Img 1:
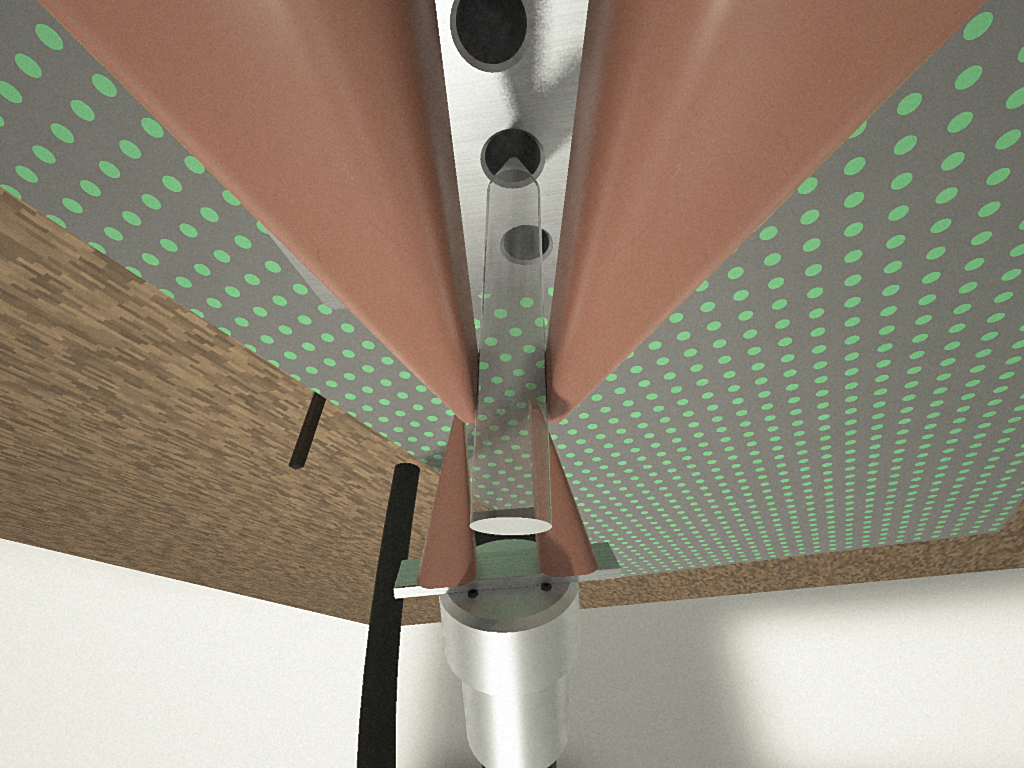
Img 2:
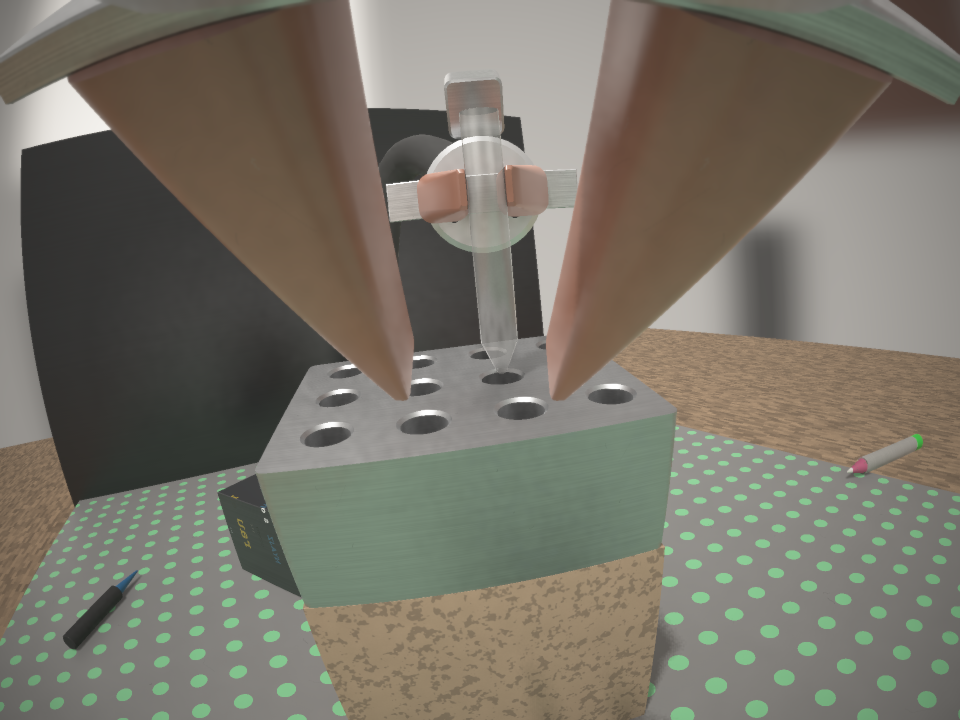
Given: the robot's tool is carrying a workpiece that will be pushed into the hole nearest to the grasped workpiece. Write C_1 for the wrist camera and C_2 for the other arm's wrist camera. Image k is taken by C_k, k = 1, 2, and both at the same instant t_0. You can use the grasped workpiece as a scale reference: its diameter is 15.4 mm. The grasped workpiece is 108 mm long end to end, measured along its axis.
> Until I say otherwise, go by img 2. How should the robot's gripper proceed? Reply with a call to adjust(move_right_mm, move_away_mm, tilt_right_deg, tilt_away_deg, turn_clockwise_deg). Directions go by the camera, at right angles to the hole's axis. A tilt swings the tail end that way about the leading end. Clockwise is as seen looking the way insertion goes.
adjust(-0.3, -0.3, 0, 0, 0)
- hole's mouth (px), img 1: (512, 160)
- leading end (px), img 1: (513, 163)
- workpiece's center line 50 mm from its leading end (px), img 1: (512, 289)
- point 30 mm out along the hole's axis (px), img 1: (512, 228)
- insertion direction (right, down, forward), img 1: [0.00, -0.87, 0.49]
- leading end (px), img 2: (502, 371)
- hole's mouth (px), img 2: (501, 376)
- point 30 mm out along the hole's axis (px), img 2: (496, 307)
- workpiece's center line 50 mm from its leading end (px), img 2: (491, 254)
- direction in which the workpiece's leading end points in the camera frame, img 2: [0.09, 0.95, 0.31]
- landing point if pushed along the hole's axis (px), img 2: (502, 375)
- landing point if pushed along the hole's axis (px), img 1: (513, 159)
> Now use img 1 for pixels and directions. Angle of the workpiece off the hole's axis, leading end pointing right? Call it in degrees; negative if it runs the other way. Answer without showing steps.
0.4
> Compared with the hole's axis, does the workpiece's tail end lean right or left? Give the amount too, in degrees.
left, 0.4 degrees
